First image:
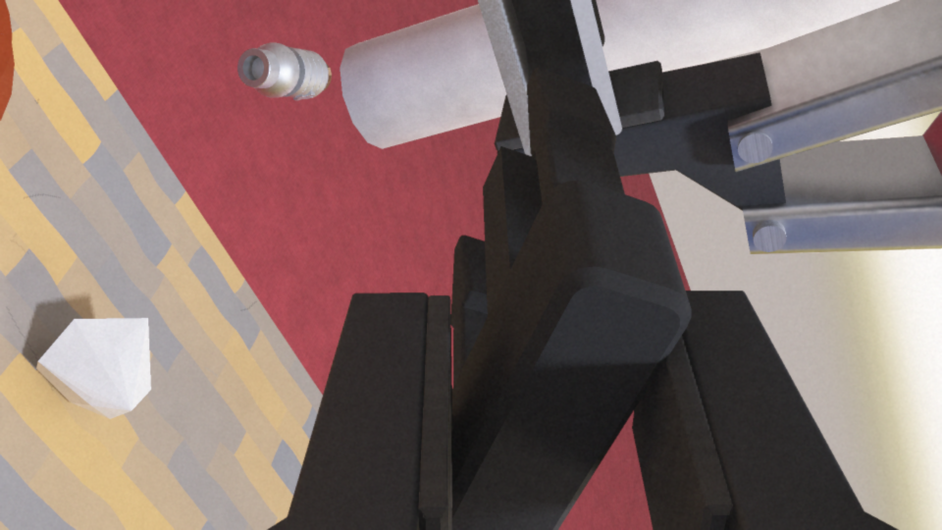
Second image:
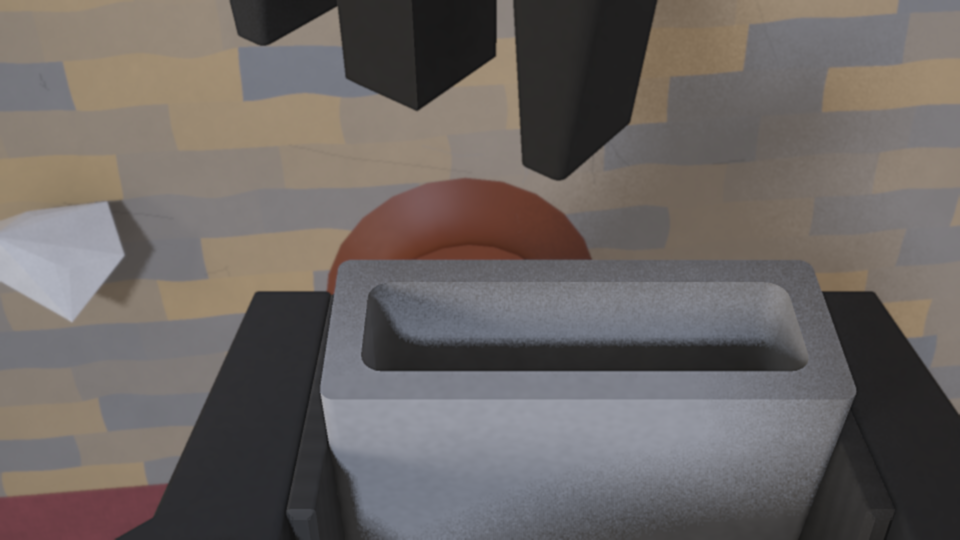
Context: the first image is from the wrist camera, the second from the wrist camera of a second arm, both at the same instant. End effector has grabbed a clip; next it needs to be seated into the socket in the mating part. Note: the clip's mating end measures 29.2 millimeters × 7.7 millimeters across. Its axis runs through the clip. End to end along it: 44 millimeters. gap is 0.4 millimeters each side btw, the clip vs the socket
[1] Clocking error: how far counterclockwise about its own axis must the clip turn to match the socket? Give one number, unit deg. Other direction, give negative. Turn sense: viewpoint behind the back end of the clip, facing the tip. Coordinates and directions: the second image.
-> 38
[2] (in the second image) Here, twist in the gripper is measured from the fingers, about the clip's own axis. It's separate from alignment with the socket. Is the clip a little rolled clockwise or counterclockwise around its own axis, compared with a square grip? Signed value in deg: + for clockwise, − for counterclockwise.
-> 21
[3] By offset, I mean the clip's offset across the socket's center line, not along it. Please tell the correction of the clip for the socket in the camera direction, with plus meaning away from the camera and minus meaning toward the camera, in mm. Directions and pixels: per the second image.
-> -6.0 mm
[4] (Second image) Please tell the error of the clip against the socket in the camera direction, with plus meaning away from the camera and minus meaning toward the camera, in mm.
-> +6.0 mm
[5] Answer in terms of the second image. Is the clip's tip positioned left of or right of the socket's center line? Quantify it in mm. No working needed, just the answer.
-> 10.8 mm left
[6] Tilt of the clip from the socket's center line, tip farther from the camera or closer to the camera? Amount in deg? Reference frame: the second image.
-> 0°
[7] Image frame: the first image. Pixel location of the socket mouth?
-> (541, 27)
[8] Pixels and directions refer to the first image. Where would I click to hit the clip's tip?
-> (521, 174)
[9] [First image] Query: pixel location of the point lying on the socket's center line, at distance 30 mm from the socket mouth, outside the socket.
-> (561, 136)
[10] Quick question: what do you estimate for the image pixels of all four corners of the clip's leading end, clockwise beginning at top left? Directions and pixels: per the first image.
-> (535, 66), (598, 88), (510, 270), (452, 252)
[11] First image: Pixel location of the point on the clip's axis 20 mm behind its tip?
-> (532, 271)
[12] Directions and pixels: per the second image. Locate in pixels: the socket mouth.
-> (581, 324)
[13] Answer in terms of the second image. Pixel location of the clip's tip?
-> (422, 74)
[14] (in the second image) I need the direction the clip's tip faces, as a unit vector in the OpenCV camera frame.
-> [0.00, 0.73, 0.68]
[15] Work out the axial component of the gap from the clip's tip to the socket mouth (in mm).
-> 16.1
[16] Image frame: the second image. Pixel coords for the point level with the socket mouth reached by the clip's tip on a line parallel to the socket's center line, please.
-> (430, 262)
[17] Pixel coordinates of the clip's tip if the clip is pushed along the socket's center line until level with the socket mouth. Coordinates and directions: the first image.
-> (515, 115)
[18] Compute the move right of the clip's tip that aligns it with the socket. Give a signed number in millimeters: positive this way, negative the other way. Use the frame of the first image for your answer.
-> 4.8
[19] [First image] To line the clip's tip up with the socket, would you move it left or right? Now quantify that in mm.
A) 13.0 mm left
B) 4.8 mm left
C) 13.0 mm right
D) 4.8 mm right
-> D
